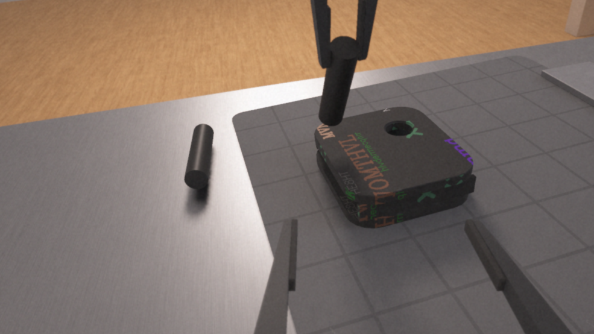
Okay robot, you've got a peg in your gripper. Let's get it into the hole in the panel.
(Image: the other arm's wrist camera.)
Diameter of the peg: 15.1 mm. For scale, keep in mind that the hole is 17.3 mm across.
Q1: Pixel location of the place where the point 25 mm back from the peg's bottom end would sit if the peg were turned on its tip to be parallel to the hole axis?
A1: [328, 78]
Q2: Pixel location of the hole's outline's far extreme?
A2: [398, 121]
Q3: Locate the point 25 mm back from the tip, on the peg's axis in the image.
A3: [335, 90]
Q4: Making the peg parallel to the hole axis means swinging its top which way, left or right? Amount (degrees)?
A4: 11 degrees left
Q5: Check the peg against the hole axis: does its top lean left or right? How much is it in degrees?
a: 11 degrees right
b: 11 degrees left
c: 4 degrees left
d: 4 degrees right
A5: a
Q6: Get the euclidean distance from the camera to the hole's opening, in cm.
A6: 28.8 cm
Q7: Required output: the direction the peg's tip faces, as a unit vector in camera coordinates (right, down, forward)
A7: [-0.07, 0.47, 0.88]
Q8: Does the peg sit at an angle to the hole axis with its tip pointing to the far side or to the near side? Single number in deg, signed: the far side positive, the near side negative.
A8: 27
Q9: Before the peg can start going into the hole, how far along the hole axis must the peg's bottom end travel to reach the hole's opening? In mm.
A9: 15.9 mm
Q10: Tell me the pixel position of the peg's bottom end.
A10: [330, 116]
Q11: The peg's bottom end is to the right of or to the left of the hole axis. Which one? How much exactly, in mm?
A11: 42.4 mm left
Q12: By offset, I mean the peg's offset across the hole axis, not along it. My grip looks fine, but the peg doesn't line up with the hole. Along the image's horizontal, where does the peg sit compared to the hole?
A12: To the left of it.
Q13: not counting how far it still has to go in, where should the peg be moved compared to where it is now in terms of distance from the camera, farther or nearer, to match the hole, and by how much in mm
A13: farther, 10.6 mm
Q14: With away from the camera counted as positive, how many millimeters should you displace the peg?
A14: 10.6 mm
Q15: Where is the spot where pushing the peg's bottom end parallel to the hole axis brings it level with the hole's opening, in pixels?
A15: [332, 138]
